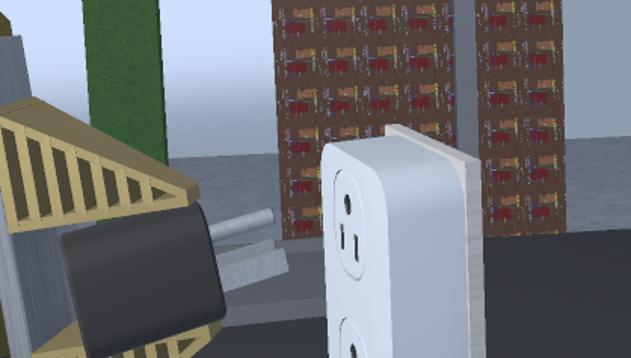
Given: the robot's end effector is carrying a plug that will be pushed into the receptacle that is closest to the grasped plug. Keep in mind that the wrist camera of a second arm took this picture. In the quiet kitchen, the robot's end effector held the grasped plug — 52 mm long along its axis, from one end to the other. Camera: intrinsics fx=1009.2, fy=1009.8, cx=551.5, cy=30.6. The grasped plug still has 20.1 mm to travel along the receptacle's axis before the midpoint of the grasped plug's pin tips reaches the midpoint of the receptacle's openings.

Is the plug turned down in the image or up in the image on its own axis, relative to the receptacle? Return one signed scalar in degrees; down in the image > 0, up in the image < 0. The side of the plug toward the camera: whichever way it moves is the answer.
-3
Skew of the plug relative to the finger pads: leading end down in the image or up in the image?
Up
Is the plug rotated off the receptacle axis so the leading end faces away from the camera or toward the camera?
Toward
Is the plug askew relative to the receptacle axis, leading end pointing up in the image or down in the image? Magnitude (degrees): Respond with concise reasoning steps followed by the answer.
Leading end at (277, 236)
50 mm back along its center line: (82, 295)
If it were straight, that would be at (77, 268)
The difference has a component of 27.7 px down in the image
At about 4.04 px/mm, that's 27.7 / 4.04 = 6.9 mm
Its tail end leans asin(6.9 / 50) = 8° that way, so its leading end points up in the image
Answer: Up, 8°
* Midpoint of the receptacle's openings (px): (348, 224)
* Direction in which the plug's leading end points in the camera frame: [0.86, -0.21, 0.46]
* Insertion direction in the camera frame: [0.87, -0.07, 0.48]
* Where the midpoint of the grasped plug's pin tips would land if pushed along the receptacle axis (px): (348, 224)
